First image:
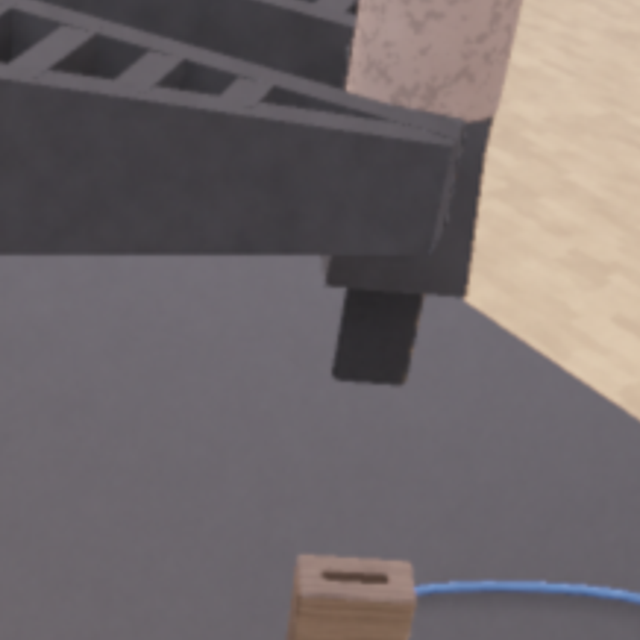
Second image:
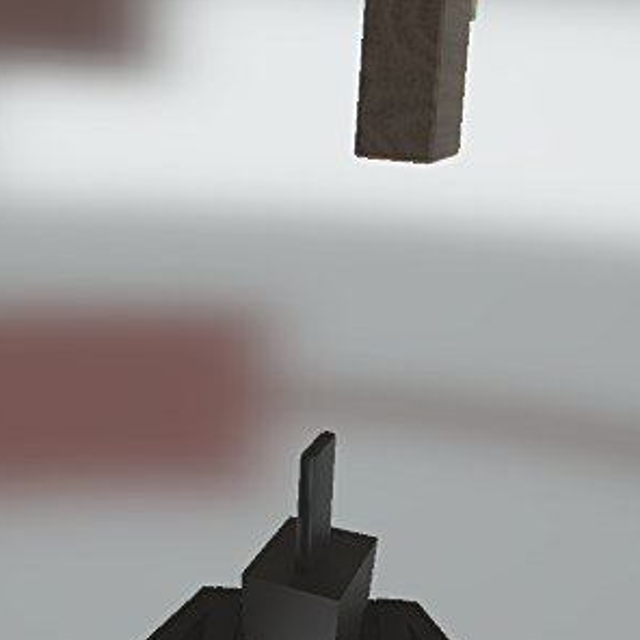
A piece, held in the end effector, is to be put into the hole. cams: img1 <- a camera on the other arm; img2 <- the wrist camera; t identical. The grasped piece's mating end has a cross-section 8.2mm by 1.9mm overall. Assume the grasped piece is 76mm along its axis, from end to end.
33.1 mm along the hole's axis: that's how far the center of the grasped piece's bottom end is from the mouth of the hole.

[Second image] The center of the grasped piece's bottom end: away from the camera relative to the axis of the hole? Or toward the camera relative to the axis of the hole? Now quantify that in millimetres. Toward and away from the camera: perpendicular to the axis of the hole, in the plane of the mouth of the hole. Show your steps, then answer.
The second image: leading end at x=318, y=444, hole at x=409, y=156
The first image: leading end at x=368, y=379, hole at x=355, y=576
Let g be the gap along the axis, d the offset away from the second image's camera, and s the offset to the right in the second image
s ≈ -7.6 mm
In the second image it looks 33.1 mm out along the axis: 1.0 g - 0.09 d = 33.1
In the first image it looks -2.2 mm across the axis (right is positive): 0.99 d + 0.12 s = -2.2
Solving: g = 33.0 mm, d = -1.3 mm
Final answer: Toward, 1.3 mm

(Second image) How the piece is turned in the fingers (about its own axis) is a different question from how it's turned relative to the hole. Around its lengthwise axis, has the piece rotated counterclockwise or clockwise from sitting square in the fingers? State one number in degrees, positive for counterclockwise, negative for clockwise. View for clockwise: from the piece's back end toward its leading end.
+19

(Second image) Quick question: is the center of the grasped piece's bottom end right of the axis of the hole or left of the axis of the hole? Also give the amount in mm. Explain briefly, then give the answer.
Leading end at x=318, y=444, hole at x=409, y=156
Gap along the axis ≈ 33.1 mm
Pushed straight in, it lands at x=338, y=152
Its miss has a component of 70.9 px left
Scale that way ≈ 9.28 px/mm
Offset = 70.9 / 9.28 = 7.6 mm
Final answer: Left, 7.6 mm

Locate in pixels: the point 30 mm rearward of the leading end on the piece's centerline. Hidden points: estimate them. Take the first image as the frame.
x=420, y=108

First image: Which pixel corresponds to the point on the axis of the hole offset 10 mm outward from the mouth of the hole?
x=366, y=513

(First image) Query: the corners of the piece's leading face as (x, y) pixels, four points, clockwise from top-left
x=333, y=372, x=403, y=377, x=404, y=386, x=333, y=380

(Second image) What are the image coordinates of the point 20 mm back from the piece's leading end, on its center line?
x=309, y=605

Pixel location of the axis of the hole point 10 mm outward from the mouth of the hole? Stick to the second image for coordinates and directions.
x=402, y=246

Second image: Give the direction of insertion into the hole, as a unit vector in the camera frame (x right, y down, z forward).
[0.06, -0.99, -0.14]

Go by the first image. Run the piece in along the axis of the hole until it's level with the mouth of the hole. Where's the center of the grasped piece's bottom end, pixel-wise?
x=332, y=610

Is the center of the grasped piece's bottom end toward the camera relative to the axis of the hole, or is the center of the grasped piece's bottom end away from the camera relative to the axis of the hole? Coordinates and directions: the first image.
Toward
